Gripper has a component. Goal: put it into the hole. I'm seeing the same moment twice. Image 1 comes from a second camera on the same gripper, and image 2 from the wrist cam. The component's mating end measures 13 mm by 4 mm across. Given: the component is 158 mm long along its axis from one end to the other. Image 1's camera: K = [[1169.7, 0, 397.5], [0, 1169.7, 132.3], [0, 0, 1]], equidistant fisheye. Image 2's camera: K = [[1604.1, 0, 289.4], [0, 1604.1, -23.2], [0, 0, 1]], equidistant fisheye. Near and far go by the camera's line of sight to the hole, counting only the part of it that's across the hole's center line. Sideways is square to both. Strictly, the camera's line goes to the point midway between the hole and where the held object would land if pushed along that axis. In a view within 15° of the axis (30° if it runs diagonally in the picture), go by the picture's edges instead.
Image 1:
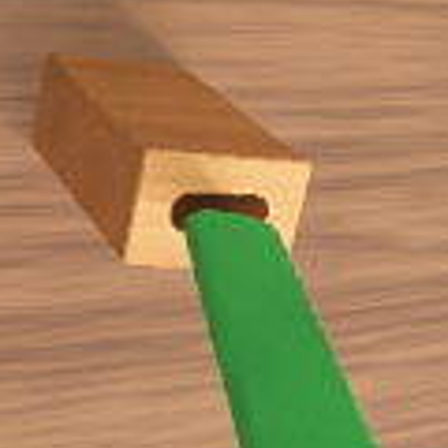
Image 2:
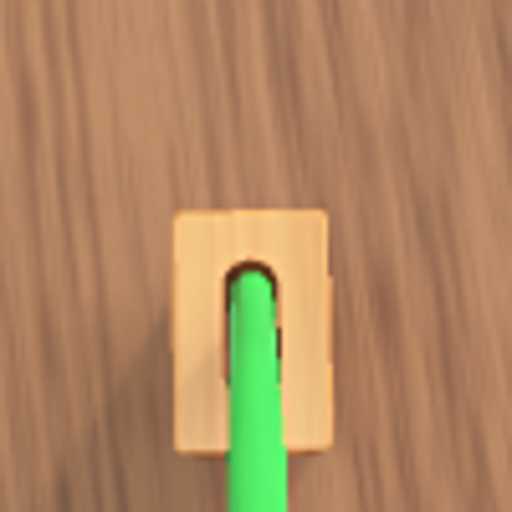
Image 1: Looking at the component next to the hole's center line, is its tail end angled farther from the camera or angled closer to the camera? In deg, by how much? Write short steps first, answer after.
Leading end at [227, 221]
50 mm back along its center line: [297, 416]
If it were straight, that would be at [438, 417]
The difference has a component of 85.8 px closer to the camera
At about 6.91 px/mm, that's 85.8 / 6.91 = 12.4 mm
Its tail end leans asin(12.4 / 50) = 14° that way, so its leading end points farther from the camera
=> Closer, 14°
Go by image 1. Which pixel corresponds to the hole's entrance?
[220, 213]
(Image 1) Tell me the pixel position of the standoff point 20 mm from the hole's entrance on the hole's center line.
[289, 278]
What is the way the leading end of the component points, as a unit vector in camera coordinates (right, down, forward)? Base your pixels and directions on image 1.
[-0.26, -0.30, 0.92]
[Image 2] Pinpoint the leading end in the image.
[252, 328]
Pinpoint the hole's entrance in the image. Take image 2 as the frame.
[251, 330]
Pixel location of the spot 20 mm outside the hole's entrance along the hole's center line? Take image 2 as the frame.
[250, 311]
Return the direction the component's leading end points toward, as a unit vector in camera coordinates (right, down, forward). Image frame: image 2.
[-0.03, 0.00, 1.00]
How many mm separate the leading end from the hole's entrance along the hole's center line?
2.4 mm
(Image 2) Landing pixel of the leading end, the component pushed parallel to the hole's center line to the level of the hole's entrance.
[252, 330]
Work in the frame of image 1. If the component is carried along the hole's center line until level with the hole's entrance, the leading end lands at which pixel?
[220, 214]
